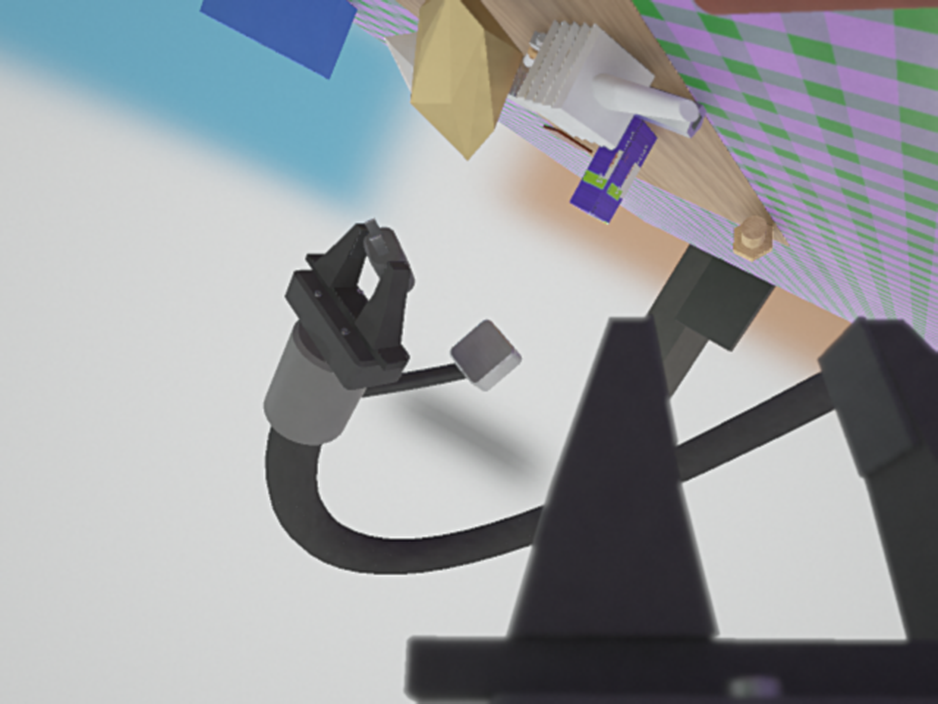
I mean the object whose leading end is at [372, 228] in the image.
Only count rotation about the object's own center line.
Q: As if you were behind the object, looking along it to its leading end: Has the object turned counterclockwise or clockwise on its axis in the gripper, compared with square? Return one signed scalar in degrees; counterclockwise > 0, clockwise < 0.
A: 16

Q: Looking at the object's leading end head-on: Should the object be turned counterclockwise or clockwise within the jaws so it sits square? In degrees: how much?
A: Counterclockwise, 16°
